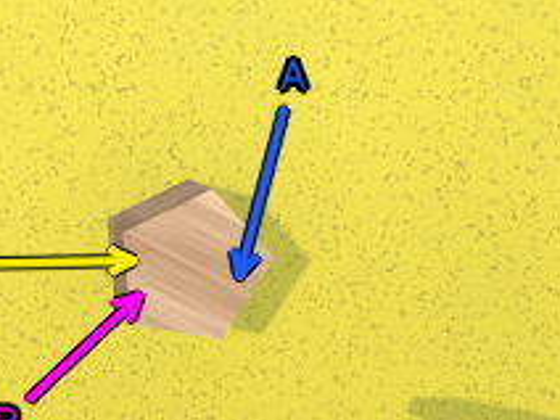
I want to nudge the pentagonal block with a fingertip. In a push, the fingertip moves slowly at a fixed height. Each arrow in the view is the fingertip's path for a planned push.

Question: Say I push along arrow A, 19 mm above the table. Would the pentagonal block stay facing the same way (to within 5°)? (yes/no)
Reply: no
